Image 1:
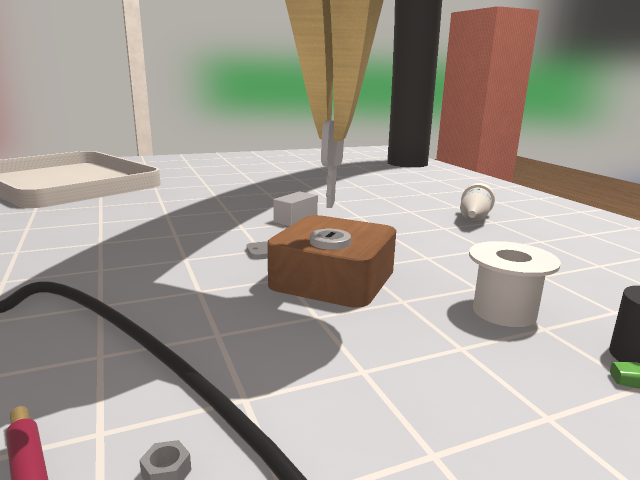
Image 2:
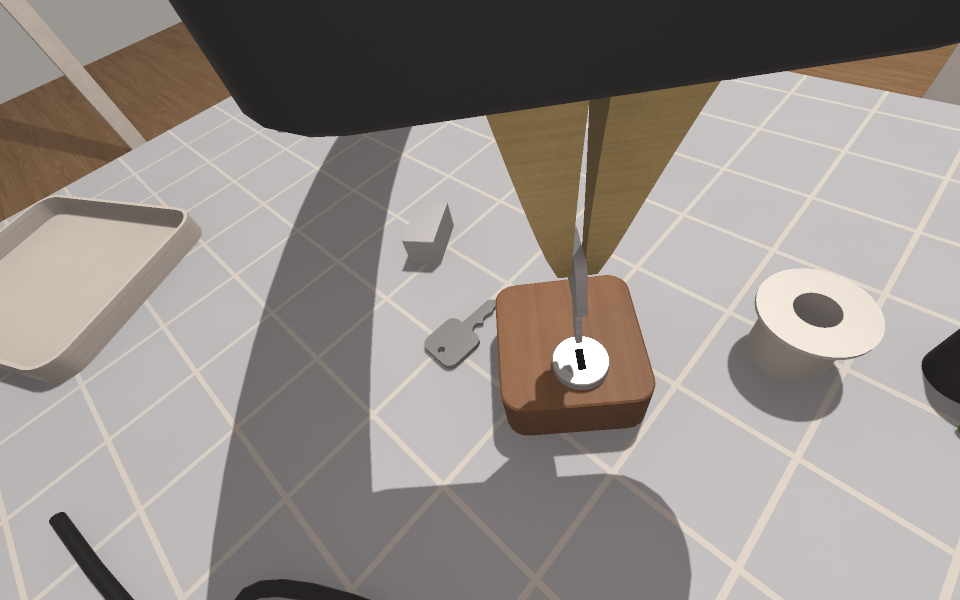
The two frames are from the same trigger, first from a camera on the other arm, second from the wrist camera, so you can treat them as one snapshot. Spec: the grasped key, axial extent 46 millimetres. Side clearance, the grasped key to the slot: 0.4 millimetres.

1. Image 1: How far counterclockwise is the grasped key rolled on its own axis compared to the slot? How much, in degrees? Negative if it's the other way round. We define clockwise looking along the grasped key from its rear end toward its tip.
0.0
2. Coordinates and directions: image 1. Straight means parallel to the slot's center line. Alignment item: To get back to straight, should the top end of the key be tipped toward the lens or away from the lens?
The top end should be tipped 7.9° toward the lens.
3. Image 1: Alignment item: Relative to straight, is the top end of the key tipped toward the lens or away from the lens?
The top end is tipped 7.9° away from the lens.
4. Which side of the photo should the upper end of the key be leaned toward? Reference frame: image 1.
The left.
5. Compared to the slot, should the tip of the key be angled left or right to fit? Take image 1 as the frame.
Right.
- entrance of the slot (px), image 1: (330, 234)
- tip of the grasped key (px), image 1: (329, 207)
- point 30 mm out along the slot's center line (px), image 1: (332, 181)
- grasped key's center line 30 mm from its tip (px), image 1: (332, 151)
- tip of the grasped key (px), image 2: (578, 340)
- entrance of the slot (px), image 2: (580, 359)
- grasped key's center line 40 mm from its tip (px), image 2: (575, 258)
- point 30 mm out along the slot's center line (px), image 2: (582, 317)
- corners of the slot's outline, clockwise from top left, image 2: (574, 349), (582, 348), (586, 369), (578, 370)
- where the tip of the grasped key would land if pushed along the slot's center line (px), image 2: (577, 360)
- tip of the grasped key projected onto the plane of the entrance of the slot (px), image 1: (328, 234)
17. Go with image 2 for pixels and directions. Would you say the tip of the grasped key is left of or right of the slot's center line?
left
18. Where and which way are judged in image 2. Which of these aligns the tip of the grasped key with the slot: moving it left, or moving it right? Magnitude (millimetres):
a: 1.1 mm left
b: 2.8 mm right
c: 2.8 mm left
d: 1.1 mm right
d
